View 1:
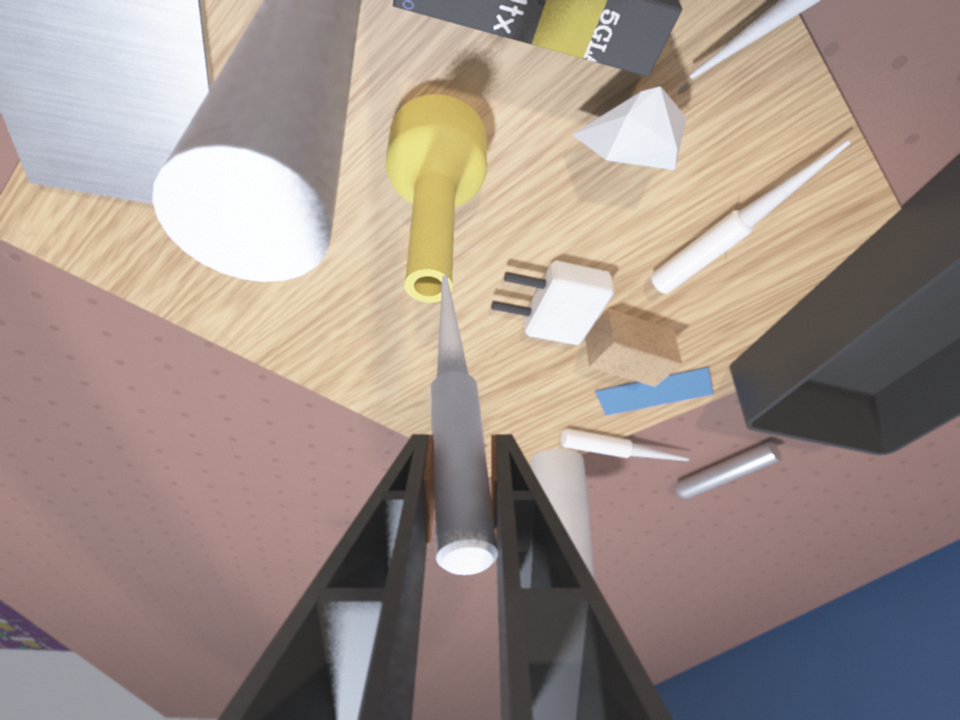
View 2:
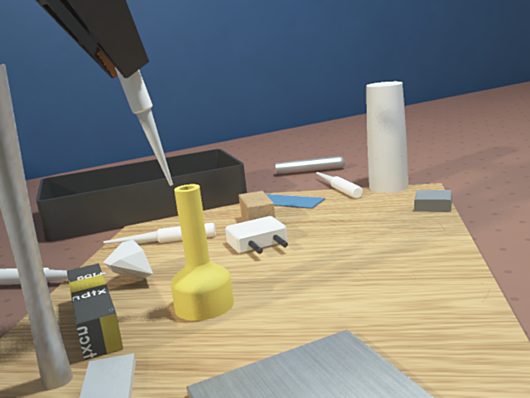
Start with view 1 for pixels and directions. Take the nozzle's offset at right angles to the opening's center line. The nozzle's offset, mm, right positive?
4.5 mm

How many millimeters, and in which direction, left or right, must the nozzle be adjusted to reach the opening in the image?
4.5 mm, left

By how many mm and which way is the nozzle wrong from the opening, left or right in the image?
4.5 mm right

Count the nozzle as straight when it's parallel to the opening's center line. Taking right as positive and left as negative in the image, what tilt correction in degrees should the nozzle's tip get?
4°

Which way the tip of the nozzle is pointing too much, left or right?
It points too much to the left.

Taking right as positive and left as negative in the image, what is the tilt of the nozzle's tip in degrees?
-4°

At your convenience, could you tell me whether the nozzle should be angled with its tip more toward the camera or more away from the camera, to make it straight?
Toward

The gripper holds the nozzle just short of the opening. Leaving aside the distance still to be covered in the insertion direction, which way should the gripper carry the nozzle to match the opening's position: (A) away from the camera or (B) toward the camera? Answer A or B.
A
